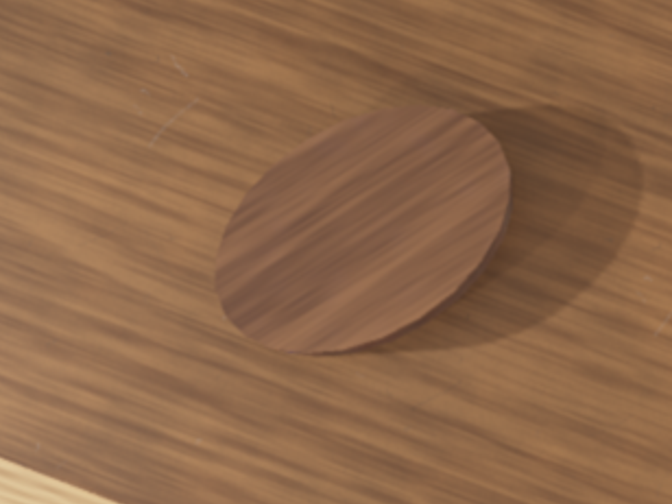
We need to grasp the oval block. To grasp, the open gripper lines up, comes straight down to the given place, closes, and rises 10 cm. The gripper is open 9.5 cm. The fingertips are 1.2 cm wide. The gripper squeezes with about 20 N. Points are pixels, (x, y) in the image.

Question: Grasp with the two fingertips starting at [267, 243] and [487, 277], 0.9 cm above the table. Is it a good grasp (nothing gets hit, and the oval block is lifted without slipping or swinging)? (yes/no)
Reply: no
